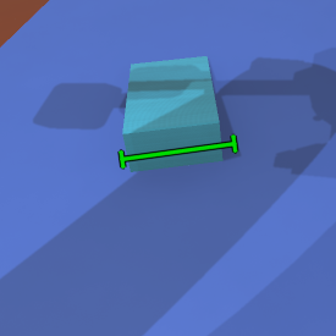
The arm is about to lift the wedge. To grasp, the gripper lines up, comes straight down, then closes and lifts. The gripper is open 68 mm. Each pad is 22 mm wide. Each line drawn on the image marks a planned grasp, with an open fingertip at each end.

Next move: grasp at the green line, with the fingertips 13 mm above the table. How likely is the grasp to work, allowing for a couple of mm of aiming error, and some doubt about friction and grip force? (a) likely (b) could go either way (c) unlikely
a
